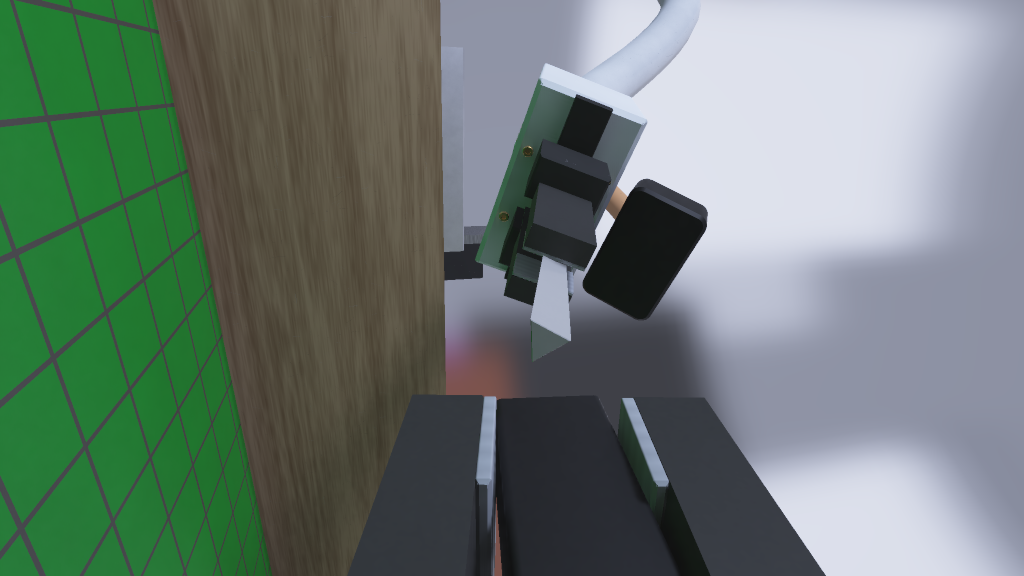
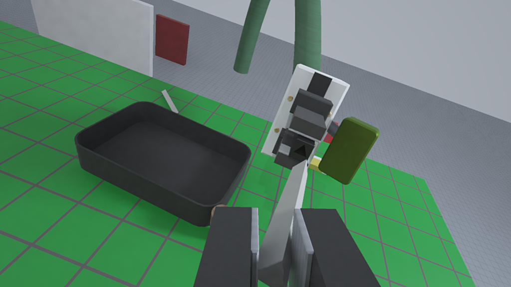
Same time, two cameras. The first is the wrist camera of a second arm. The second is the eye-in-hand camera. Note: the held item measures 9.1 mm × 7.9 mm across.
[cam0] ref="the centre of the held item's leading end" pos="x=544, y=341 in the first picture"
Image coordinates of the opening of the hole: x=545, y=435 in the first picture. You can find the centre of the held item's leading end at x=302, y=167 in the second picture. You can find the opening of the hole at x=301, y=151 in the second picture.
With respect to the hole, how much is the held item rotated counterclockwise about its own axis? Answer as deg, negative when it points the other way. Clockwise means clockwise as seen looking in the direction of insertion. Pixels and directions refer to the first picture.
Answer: -3

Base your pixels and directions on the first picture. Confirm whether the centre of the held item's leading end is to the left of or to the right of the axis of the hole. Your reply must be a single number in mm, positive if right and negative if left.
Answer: 4.2

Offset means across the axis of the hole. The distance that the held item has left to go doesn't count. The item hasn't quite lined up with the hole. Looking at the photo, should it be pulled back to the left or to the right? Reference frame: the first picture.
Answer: It should be pulled back to the left.

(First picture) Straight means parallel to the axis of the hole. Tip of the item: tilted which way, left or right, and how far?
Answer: 8° to the left

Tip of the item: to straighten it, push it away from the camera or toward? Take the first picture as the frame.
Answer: Away
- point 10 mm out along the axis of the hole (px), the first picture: x=536, y=397
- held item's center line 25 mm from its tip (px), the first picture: x=547, y=306
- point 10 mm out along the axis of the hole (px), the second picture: x=300, y=157
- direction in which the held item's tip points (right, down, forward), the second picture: [0.26, -0.19, 0.95]
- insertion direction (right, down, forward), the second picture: [0.23, -0.38, 0.89]
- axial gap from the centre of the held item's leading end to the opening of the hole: 29.0 mm
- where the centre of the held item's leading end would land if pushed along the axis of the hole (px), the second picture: x=304, y=146
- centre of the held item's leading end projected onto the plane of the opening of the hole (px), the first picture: x=574, y=430
